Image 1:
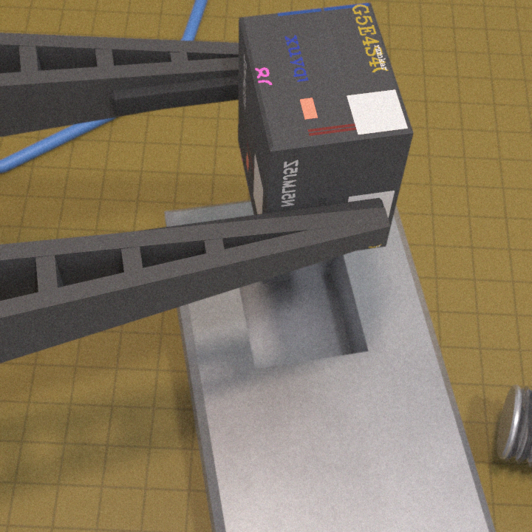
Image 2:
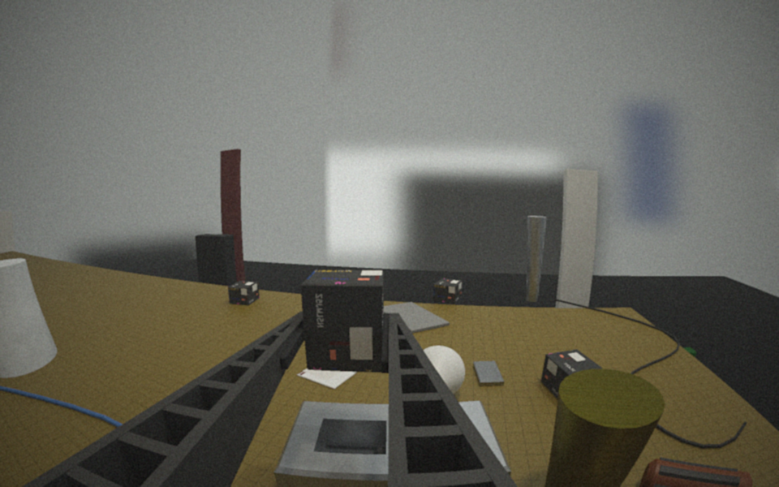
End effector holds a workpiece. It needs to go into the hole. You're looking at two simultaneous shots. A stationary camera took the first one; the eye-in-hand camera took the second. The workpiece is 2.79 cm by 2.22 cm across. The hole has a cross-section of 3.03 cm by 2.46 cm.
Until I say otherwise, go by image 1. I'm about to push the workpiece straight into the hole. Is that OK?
Yes. It's lined up and straight, so push it straight in.
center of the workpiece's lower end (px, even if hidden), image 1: [309, 193]
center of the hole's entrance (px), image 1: [298, 298]
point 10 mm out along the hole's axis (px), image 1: [300, 275]
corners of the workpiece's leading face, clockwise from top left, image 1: [241, 144], [348, 131], [381, 246], [266, 262]
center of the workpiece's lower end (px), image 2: [347, 358]
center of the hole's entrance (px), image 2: [352, 435]
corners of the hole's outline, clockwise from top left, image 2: [323, 418], [386, 420], [386, 454], [313, 451]
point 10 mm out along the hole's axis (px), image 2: [351, 418]
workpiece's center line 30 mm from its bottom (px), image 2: [345, 285]
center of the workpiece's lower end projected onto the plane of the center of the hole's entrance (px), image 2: [352, 436]
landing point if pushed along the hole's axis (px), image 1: [297, 299]
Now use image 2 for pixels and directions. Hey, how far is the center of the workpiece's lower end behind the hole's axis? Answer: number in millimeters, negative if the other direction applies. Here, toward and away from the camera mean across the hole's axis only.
-0.1
